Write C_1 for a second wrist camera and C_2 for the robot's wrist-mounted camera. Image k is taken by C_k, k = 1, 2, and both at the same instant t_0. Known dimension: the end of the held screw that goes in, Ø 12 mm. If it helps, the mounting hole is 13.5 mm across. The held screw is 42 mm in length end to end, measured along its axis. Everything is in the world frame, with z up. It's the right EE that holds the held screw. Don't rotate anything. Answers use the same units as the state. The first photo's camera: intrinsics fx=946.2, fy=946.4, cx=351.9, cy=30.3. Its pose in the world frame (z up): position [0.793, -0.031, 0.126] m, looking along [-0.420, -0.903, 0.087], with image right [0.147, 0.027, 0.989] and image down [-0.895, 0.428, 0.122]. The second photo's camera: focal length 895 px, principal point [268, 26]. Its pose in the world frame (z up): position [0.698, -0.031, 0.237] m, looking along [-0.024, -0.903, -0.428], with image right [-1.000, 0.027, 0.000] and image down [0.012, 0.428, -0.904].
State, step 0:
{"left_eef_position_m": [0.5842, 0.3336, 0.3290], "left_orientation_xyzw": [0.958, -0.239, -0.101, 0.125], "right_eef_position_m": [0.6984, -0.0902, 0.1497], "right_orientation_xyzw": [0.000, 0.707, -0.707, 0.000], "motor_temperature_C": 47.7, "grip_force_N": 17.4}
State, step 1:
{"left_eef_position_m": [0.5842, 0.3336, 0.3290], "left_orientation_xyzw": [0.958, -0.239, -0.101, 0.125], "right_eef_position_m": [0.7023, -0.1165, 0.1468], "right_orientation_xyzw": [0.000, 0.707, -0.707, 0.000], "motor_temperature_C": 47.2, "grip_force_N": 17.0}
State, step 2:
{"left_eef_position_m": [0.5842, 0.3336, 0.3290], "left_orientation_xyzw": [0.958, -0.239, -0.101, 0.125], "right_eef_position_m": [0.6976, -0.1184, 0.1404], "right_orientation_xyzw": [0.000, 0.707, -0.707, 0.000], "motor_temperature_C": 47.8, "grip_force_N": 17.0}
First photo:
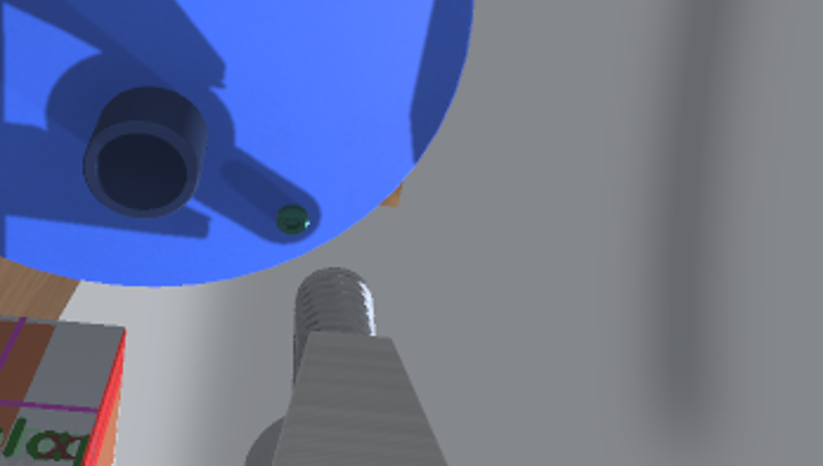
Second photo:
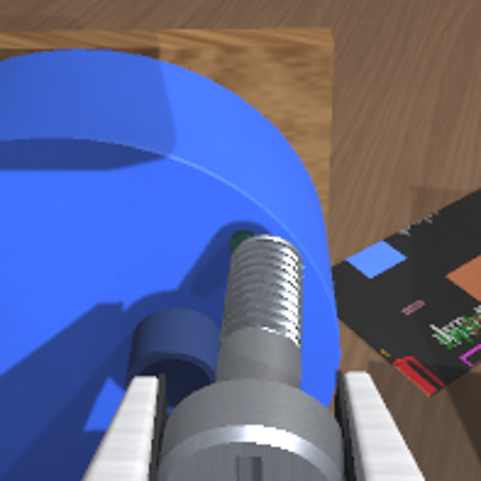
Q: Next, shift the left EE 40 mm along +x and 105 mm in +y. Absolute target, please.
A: [0.6242, 0.4386, 0.3290]
